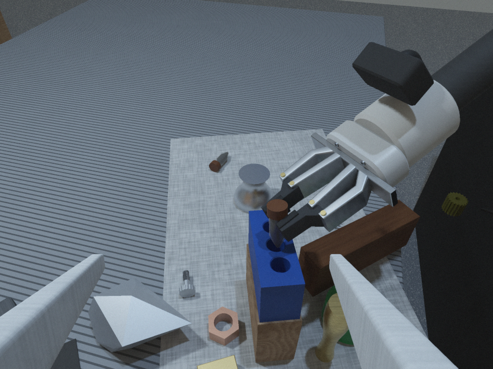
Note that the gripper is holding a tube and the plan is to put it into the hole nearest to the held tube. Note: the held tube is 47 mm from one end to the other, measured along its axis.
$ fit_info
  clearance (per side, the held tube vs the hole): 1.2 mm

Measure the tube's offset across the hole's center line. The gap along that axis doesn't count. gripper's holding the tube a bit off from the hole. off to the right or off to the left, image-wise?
to the right
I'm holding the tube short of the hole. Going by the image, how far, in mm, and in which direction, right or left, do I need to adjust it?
2.0 mm, left
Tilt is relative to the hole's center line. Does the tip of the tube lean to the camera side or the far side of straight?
It leans to the camera side, by 3°.
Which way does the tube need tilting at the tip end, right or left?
Left
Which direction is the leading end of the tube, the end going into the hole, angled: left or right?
right
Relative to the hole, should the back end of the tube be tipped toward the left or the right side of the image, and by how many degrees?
Toward the right side, 4 degrees
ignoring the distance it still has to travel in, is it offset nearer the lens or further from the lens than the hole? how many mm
nearer the lens, 2.9 mm
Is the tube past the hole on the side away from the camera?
No
